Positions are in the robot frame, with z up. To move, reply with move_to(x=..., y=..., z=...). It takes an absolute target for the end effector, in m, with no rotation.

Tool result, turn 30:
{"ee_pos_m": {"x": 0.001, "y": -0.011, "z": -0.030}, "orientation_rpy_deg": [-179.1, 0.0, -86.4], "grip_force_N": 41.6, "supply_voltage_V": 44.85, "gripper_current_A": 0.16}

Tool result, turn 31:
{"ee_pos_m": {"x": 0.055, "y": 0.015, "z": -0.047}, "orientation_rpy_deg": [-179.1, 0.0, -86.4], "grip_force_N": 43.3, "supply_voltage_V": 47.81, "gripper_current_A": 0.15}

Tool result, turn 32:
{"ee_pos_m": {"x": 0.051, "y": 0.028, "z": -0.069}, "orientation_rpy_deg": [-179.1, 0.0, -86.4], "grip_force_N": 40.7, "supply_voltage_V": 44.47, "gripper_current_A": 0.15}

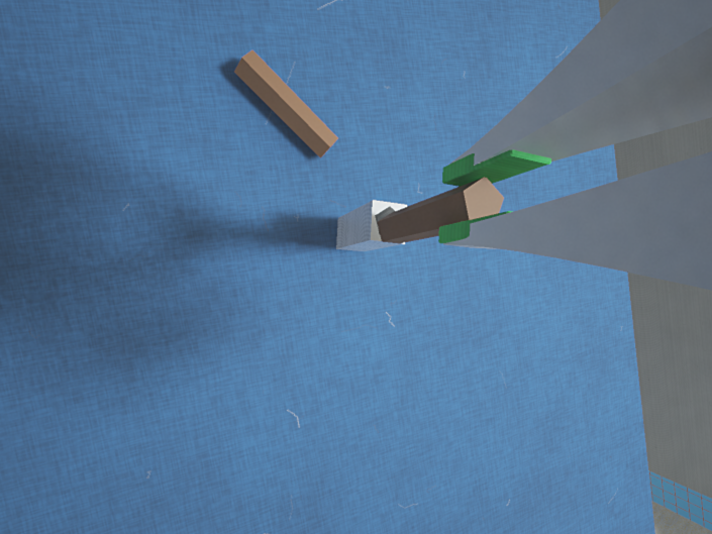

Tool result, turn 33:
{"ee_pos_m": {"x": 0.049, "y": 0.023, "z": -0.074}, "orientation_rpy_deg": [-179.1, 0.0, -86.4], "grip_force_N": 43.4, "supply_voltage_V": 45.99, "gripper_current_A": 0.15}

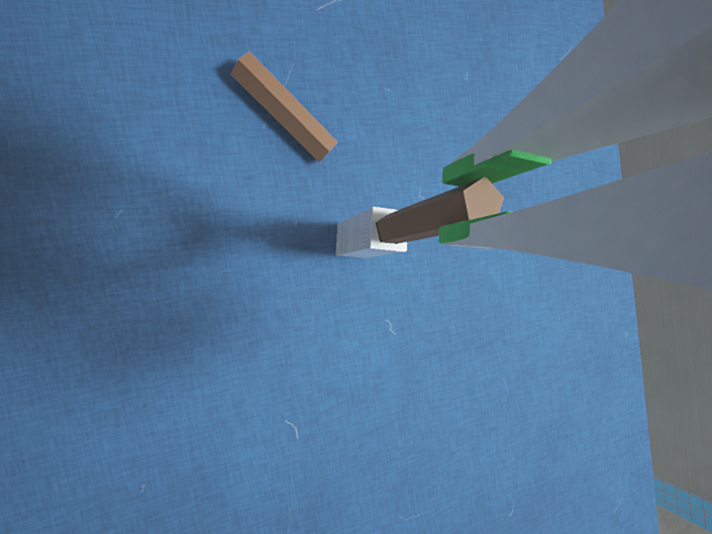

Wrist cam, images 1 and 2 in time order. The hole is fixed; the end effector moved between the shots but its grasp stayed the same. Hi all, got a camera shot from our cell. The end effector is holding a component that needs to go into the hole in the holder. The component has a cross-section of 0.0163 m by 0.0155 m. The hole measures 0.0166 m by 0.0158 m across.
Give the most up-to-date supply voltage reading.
45.99 V

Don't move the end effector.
move_to(x=0.049, y=0.023, z=-0.074)

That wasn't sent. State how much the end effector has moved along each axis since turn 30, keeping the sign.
{"x": 0.048, "y": 0.034, "z": -0.044}
